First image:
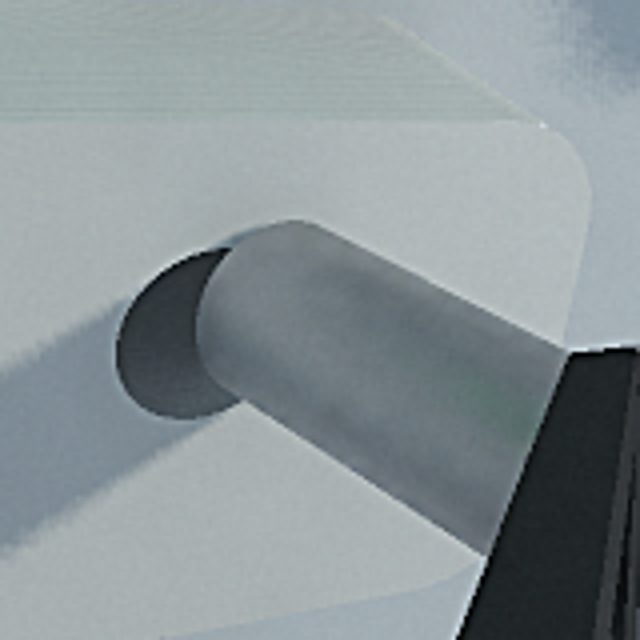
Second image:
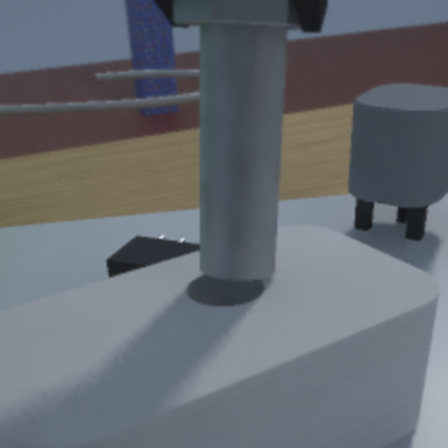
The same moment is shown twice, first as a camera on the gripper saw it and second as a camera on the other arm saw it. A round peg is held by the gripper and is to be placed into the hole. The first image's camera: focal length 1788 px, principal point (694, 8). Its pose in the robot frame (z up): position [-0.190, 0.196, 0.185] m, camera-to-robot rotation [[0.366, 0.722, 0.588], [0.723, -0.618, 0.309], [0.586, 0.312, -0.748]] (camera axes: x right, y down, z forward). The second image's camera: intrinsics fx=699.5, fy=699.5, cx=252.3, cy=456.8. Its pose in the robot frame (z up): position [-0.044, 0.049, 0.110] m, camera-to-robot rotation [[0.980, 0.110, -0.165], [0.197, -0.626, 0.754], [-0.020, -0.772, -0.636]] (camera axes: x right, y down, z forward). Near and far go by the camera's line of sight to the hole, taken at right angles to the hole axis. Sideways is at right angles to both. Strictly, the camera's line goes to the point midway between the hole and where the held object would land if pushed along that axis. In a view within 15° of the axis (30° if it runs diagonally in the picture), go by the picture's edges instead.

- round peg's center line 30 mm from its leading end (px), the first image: (469, 418)
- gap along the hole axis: 1.8 mm
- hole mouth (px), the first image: (208, 334)
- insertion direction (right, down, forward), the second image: [0.02, 0.77, 0.64]
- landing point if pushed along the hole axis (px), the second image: (237, 276)
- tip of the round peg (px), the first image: (277, 308)
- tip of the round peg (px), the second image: (237, 269)
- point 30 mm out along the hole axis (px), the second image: (218, 154)

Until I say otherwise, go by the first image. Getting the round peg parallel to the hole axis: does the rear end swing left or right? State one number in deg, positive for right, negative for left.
-10

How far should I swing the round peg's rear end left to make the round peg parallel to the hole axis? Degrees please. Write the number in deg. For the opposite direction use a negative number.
10
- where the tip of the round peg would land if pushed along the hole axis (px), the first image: (269, 300)
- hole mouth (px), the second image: (225, 288)
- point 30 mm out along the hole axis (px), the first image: (343, 492)
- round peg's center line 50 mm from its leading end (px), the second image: (243, 24)
